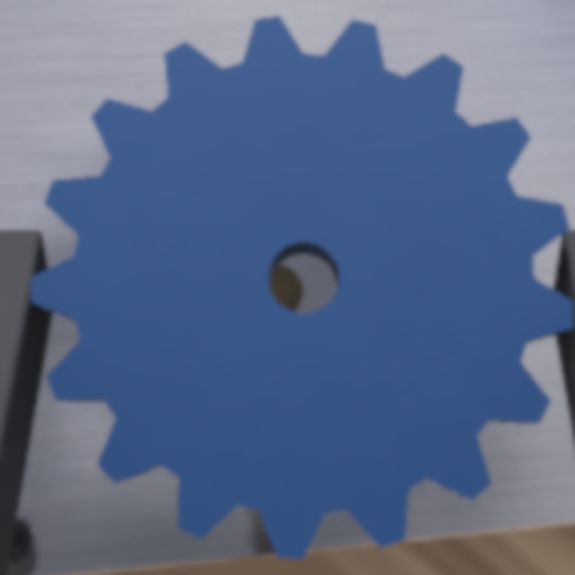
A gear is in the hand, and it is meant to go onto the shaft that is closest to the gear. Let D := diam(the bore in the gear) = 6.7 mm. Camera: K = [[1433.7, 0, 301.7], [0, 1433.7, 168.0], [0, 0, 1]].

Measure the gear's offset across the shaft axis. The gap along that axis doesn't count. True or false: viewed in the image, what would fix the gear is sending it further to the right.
False
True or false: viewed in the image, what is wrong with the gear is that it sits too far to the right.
True
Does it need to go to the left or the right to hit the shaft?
left
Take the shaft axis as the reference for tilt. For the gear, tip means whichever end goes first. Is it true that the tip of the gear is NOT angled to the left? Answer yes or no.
yes
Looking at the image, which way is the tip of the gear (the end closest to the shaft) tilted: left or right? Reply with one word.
right
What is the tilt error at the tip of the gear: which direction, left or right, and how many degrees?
Right, 8.4°
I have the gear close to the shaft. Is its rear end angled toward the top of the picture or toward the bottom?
Top
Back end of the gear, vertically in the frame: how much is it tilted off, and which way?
5.7°, up
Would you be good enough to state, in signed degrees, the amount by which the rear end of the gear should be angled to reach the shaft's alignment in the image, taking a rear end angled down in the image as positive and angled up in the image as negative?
+5.7°
